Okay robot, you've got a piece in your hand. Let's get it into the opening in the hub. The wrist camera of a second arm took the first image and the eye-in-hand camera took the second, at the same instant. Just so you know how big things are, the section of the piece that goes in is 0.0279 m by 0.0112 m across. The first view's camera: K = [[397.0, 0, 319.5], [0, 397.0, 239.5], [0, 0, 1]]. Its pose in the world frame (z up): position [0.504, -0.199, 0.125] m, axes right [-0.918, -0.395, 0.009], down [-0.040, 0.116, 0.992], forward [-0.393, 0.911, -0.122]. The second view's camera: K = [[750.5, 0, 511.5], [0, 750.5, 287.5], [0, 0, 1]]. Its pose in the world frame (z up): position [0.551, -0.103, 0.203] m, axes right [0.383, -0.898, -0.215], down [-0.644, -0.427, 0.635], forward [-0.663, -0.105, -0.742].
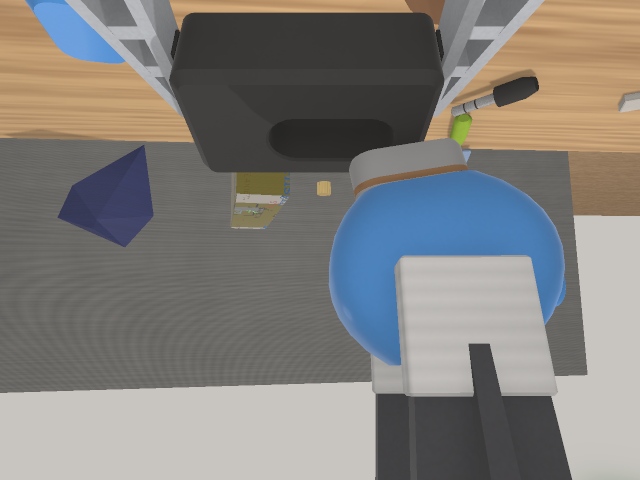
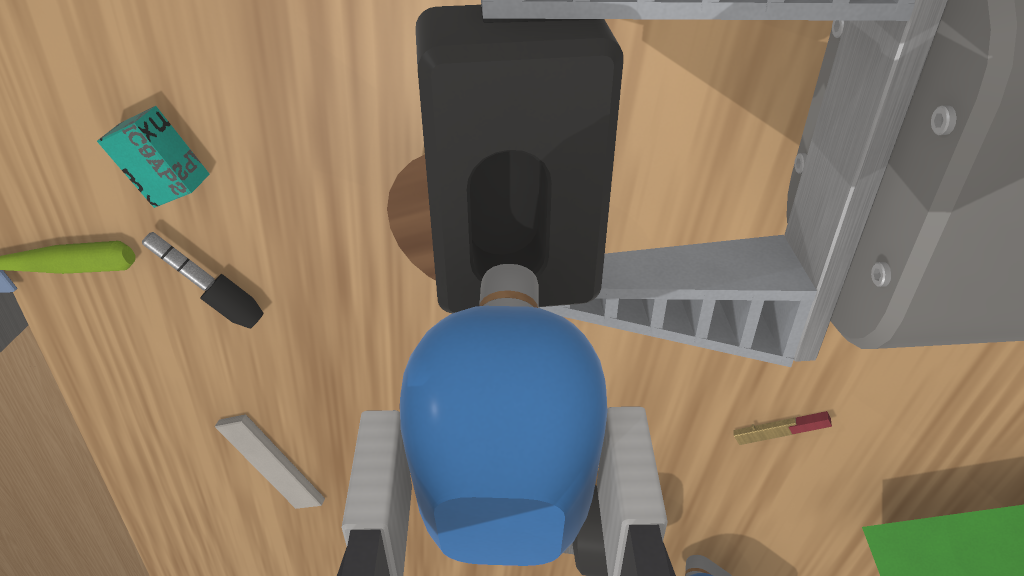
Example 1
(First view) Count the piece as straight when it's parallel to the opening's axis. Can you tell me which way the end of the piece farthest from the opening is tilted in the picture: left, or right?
Right
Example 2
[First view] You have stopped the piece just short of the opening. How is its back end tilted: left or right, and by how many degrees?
Right, 9°
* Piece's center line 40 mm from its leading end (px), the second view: (501, 492)
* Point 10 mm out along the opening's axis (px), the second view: (515, 256)
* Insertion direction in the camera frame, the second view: [-0.12, -0.64, 0.76]
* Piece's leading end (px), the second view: (510, 306)
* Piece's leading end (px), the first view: (403, 155)
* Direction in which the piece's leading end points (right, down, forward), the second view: [0.03, -0.77, 0.64]
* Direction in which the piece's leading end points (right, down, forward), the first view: [-0.18, -0.94, 0.30]
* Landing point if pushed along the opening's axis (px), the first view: (402, 142)
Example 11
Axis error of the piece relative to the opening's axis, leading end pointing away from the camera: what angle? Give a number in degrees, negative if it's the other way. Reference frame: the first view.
-10
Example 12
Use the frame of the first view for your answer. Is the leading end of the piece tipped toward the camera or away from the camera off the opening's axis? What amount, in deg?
Toward, 10 degrees
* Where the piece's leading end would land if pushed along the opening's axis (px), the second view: (508, 294)
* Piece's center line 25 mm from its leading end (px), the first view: (430, 252)
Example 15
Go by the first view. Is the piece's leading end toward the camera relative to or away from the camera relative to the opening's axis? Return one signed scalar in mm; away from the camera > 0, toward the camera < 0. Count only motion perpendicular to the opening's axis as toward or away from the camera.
3
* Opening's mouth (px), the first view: (331, 141)
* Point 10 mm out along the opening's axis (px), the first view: (331, 174)
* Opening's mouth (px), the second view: (509, 224)
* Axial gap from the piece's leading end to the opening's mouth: 4 mm
